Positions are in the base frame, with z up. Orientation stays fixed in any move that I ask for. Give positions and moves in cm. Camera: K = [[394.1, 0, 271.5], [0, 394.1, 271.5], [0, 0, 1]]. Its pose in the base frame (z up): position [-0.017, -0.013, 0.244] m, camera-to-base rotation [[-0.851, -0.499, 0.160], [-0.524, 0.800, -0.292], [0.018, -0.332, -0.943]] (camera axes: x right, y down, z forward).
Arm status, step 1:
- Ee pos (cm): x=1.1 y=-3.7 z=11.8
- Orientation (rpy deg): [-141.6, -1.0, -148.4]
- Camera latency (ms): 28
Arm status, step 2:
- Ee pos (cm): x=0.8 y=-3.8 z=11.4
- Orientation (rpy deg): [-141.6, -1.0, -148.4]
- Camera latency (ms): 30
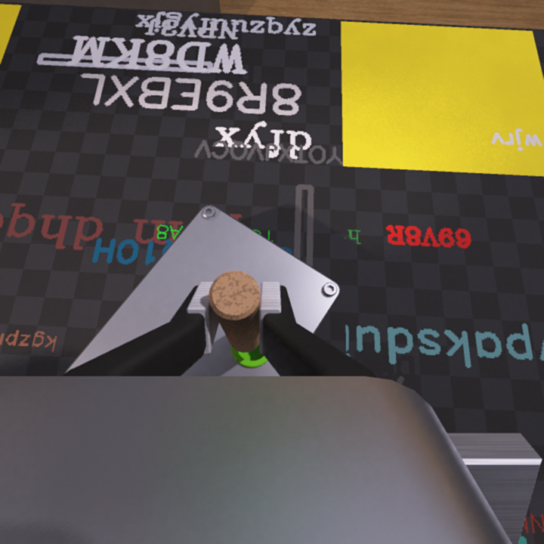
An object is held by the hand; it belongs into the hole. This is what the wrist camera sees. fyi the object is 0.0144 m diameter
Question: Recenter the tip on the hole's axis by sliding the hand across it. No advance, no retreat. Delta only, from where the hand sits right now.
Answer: x=-0.4 y=0.0 z=0.0

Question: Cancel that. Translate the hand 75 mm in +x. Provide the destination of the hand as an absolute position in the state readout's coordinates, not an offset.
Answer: x=8.3 y=-3.8 z=11.4

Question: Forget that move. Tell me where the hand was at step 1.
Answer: x=1.1 y=-3.7 z=11.8

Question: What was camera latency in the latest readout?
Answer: 30 ms
